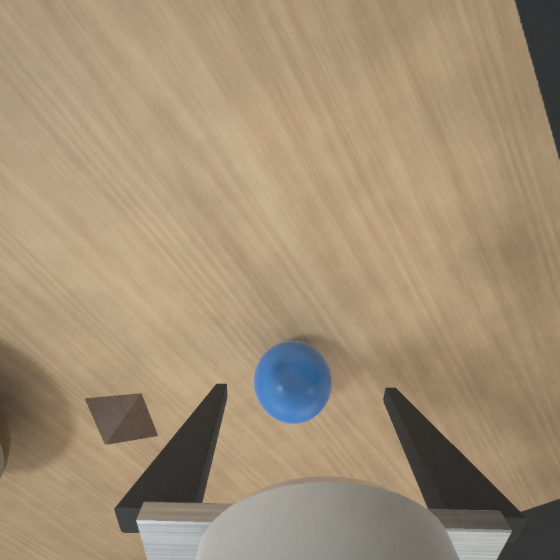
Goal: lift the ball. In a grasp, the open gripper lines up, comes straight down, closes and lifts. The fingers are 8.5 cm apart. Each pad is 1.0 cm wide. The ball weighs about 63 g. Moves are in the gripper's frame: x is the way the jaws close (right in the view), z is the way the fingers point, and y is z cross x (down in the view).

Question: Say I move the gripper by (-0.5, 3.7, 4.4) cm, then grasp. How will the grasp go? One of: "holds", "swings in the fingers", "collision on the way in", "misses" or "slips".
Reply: holds

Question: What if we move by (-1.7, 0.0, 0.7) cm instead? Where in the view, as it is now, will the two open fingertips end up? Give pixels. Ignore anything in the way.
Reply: (199, 380) and (349, 384)

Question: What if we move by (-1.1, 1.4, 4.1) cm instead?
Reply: (222, 361) and (344, 364)

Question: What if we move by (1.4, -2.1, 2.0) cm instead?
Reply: (255, 336) and (401, 339)

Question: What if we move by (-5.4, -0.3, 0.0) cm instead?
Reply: (126, 382) and (284, 386)
